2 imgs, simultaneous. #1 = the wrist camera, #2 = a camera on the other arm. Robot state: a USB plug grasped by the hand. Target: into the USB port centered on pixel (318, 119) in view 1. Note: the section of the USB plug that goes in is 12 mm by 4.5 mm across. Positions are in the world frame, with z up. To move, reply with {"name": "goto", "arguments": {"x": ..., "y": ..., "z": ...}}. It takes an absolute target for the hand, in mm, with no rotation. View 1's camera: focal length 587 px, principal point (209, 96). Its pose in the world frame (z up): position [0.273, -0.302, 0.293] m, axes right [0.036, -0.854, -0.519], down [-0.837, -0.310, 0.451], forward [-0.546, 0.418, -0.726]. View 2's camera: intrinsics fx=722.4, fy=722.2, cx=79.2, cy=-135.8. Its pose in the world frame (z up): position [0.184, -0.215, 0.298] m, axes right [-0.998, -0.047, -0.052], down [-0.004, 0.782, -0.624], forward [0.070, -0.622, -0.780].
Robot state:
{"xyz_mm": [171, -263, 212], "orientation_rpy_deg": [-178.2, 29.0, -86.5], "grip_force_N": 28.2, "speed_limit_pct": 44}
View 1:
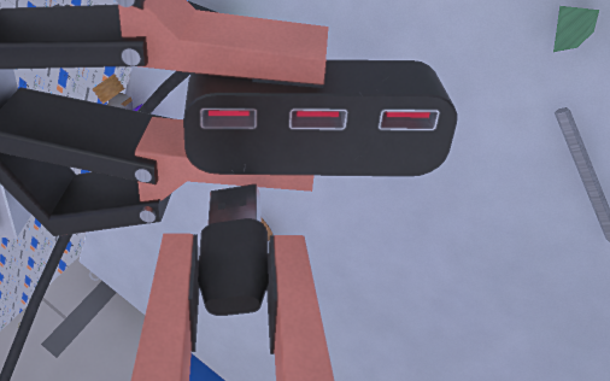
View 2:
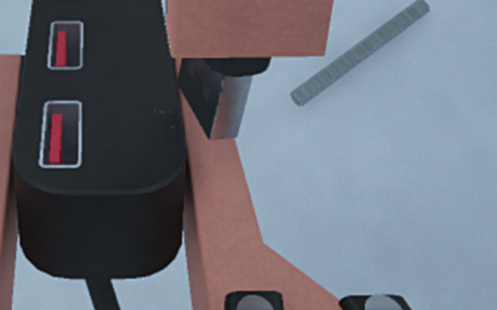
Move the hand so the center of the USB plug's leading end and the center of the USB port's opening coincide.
{"name": "goto", "arguments": {"x": 193, "y": -278, "z": 201}}
